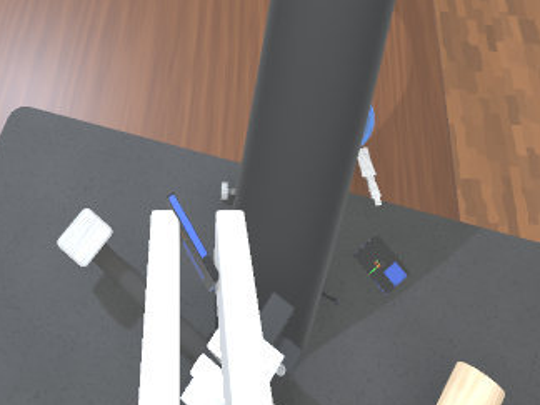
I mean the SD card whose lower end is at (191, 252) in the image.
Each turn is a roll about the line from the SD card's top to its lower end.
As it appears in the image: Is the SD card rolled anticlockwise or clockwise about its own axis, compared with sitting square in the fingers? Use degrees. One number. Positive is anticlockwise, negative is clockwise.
+30

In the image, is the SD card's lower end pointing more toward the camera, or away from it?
Away

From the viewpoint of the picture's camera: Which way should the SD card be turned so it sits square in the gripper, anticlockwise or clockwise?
Clockwise

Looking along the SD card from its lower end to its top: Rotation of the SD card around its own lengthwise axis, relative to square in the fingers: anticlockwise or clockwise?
Clockwise
